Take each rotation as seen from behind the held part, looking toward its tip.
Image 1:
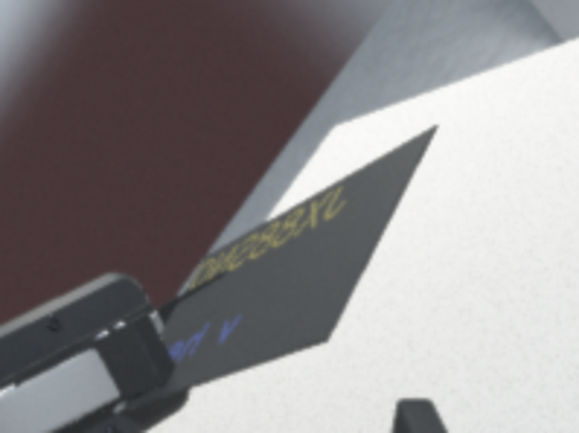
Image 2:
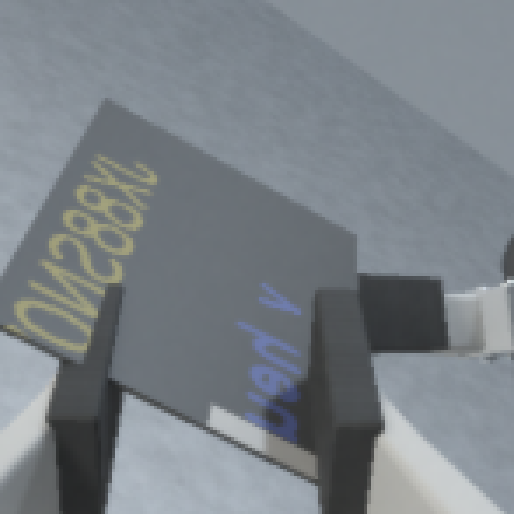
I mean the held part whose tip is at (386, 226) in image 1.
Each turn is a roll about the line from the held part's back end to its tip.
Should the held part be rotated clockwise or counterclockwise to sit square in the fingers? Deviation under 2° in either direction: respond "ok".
counterclockwise
